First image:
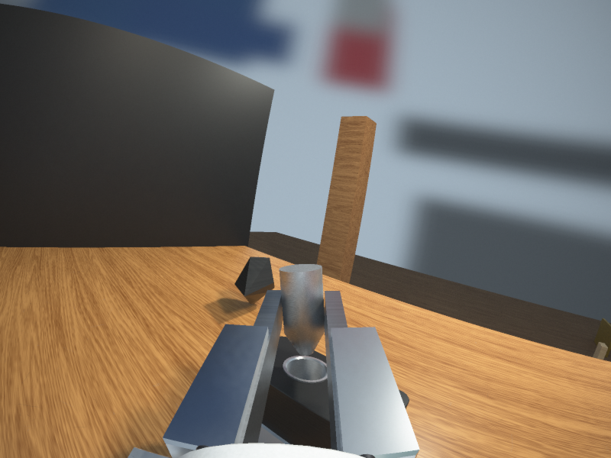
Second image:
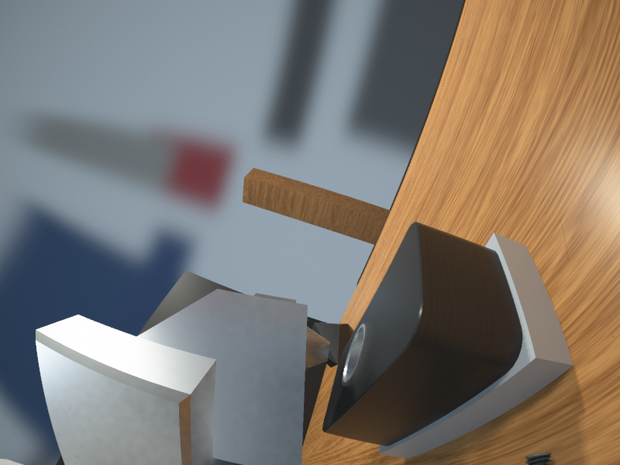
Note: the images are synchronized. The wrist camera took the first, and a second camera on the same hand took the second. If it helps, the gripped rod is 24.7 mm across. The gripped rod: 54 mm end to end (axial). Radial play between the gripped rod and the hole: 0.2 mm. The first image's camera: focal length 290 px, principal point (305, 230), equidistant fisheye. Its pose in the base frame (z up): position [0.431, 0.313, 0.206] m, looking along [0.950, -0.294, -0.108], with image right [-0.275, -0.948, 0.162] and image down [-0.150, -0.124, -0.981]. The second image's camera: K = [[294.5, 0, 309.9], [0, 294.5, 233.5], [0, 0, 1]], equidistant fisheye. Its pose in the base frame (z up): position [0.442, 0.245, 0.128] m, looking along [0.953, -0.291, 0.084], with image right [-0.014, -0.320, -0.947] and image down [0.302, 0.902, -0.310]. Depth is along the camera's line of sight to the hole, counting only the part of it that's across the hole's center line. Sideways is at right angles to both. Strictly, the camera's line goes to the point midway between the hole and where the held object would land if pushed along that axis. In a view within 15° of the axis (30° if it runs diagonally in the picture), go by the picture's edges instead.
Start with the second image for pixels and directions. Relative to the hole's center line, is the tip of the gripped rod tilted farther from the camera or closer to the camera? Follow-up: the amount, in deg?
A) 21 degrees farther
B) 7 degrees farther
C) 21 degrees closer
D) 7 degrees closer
D
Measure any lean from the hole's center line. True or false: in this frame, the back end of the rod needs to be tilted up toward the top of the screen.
True
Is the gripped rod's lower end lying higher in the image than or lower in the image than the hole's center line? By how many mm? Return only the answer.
Lower, 1.9 mm
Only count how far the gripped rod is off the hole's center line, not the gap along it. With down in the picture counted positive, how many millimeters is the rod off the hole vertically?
1.9 mm
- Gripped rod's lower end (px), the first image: (305, 352)
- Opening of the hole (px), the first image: (306, 367)
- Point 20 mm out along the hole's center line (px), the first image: (312, 341)
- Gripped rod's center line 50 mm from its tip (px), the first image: (301, 274)
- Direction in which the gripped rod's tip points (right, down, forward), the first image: [0.06, 1.00, 0.06]
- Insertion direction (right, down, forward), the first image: [-0.16, 0.98, 0.11]
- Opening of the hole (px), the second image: (353, 354)
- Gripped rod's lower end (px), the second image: (328, 351)
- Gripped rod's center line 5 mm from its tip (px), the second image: (317, 350)
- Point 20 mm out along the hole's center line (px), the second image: (311, 341)
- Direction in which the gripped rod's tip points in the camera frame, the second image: [0.99, 0.09, -0.13]
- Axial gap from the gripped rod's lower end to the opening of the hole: 11.1 mm
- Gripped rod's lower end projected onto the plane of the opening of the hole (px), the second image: (351, 358)
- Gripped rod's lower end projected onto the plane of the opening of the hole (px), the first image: (303, 366)
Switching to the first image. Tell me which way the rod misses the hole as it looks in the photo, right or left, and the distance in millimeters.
Left, 2.5 millimeters
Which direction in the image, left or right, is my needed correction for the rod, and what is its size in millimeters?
Right, 2.5 mm
